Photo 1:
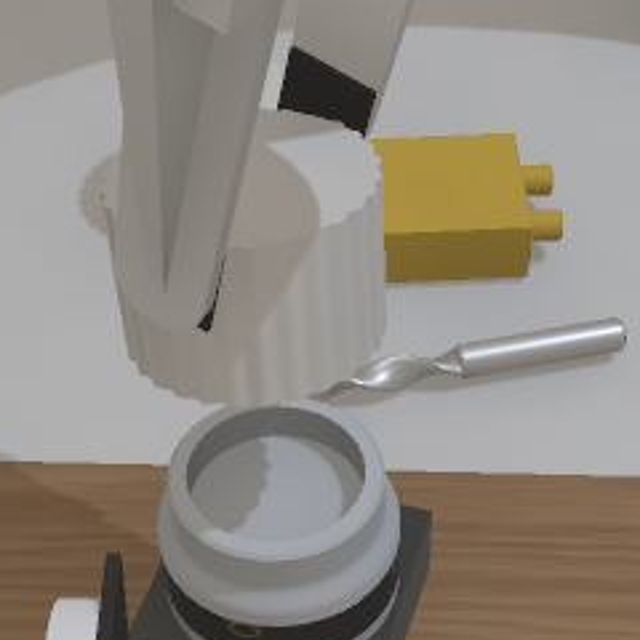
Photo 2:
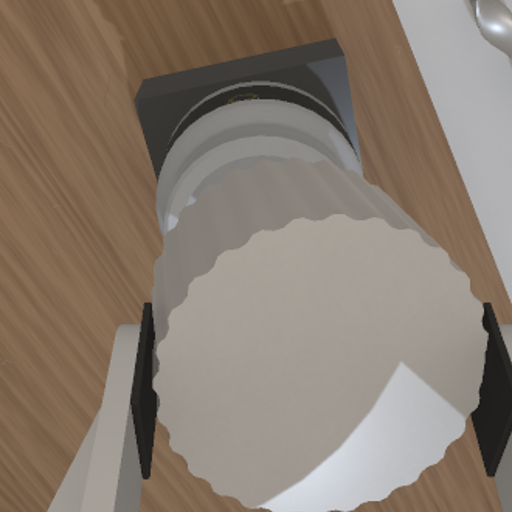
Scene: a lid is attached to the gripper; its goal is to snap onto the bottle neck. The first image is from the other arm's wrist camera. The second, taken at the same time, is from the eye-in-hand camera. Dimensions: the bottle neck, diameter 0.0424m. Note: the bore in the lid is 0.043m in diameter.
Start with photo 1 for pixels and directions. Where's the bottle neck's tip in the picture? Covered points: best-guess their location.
(275, 471)
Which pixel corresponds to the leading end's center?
(256, 327)
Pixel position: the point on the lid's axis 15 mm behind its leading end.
(249, 255)
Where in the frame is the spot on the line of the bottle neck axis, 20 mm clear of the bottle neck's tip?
(270, 399)
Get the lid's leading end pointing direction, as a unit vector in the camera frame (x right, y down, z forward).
[0.06, 0.75, 0.66]
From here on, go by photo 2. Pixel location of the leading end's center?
(288, 290)
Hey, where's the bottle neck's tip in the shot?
(262, 232)
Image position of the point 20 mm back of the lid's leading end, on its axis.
(310, 342)
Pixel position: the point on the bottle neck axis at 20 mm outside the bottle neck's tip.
(265, 277)
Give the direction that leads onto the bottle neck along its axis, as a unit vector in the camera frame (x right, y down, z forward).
[-0.02, -0.48, 0.88]
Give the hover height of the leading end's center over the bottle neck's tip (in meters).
0.0331 m
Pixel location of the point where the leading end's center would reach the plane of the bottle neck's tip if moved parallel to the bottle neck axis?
(280, 213)
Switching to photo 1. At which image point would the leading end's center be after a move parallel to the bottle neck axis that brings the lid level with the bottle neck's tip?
(265, 451)
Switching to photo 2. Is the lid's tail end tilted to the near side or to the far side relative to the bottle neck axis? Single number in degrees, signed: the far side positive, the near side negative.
-6
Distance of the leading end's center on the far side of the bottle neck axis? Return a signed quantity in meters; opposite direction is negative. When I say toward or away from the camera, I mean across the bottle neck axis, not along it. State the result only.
-0.0042
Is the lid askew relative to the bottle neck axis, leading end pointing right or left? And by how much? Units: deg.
Left, 7°
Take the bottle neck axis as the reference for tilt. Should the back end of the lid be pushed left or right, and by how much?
Left, 7°
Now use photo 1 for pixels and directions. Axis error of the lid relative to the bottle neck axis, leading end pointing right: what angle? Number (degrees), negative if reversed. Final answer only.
1
